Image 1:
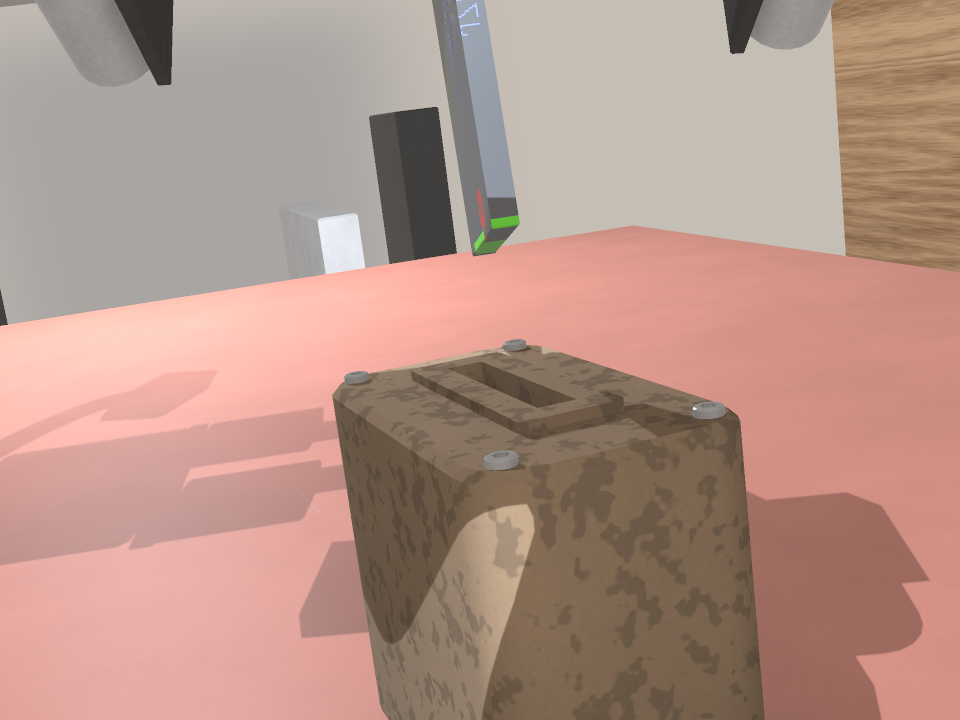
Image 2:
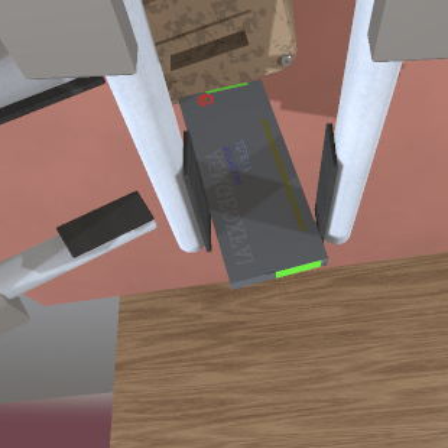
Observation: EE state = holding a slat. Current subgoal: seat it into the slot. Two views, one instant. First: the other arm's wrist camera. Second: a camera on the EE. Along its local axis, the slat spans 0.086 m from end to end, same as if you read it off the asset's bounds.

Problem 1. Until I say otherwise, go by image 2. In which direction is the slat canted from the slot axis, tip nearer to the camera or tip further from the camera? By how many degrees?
further, 2 degrees

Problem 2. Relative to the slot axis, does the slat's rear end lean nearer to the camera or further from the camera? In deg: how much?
nearer, 2 degrees
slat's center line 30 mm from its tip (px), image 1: (464,53)
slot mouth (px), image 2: (205,51)
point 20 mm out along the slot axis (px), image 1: (491,255)
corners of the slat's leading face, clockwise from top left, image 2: (177,97), (261,78), (261,88), (180,106)
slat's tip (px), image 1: (494,242)
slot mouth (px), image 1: (506,382)
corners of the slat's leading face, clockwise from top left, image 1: (492,229), (520,224), (495,253), (472,256)
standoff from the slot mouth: 21.3 mm

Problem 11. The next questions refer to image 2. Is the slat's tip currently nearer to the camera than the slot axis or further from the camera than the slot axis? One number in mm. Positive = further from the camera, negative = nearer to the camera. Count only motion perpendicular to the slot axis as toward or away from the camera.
0.6
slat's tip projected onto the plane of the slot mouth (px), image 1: (510,374)
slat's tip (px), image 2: (220,92)
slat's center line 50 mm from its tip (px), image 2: (252,191)
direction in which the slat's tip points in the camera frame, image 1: [0.16, 0.99, -0.01]

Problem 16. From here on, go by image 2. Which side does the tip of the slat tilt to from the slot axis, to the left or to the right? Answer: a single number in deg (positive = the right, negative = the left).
-13

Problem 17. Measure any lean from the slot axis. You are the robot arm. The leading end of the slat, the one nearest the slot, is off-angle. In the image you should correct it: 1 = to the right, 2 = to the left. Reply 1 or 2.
1
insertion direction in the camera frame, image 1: [0.12, 0.97, 0.21]

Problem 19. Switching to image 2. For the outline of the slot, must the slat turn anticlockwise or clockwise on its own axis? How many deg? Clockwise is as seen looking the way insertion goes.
anticlockwise, 15 degrees

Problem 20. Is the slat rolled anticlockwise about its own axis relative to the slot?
no
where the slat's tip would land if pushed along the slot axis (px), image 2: (219,54)
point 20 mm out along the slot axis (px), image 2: (206,87)
